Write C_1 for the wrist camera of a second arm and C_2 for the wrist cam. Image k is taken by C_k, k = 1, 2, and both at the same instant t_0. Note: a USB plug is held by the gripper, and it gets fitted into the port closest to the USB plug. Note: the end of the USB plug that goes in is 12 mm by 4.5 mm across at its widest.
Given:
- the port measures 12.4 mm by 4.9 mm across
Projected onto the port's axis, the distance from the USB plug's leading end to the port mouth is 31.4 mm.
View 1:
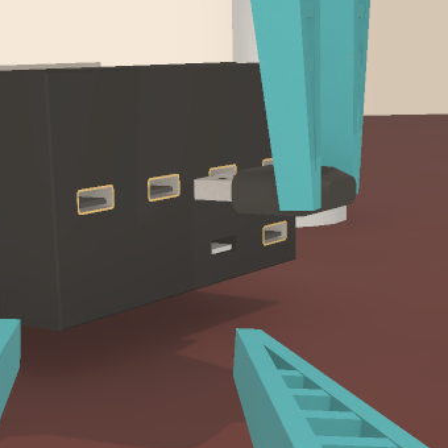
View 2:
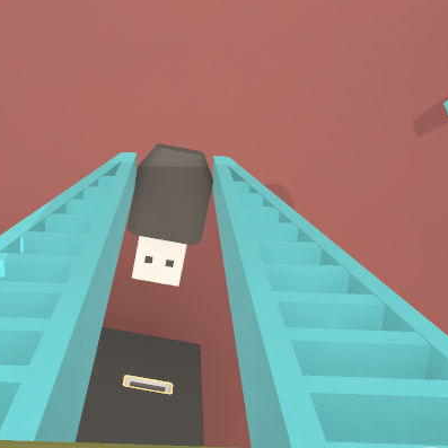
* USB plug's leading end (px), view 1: (209, 186)
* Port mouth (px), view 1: (95, 199)
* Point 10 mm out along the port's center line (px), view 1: (127, 201)
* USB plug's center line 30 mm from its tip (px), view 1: (325, 191)
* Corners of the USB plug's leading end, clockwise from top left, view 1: (193, 179), (223, 173), (224, 192), (193, 199)
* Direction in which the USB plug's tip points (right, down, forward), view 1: [-0.78, -0.14, 0.61]
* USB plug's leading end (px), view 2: (155, 279)
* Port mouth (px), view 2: (148, 384)
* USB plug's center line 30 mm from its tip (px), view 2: (177, 165)
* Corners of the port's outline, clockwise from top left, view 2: (126, 375), (171, 383), (170, 393), (124, 385)
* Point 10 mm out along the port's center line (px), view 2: (154, 350)
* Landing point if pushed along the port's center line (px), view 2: (134, 390)
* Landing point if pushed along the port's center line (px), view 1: (104, 181)

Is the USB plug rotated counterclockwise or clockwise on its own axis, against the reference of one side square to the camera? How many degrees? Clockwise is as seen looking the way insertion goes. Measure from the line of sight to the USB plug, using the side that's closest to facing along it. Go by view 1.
Counterclockwise, 8.5°

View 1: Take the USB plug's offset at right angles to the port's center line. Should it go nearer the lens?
Yes

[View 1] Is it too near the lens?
No

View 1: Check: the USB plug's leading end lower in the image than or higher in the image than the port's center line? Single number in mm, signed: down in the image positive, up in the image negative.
-4.5

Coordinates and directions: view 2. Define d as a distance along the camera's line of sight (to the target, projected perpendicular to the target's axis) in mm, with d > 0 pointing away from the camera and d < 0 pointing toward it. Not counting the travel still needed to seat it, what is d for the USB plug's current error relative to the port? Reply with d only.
-4.2

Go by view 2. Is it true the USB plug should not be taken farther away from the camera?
No
